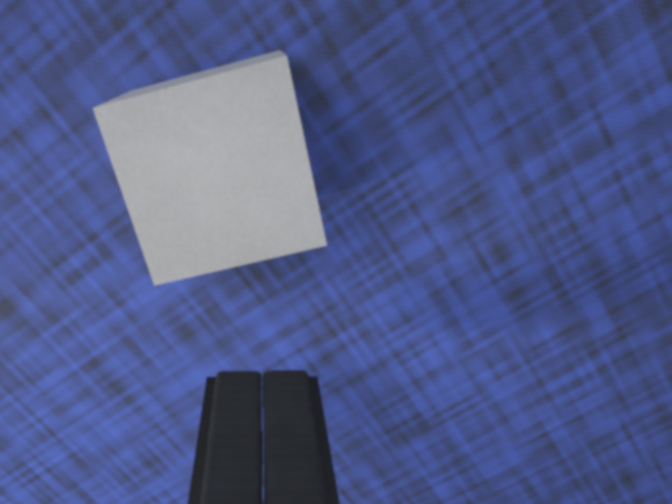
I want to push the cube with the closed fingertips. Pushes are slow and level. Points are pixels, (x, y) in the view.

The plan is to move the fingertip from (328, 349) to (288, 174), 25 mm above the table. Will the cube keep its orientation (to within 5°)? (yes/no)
no
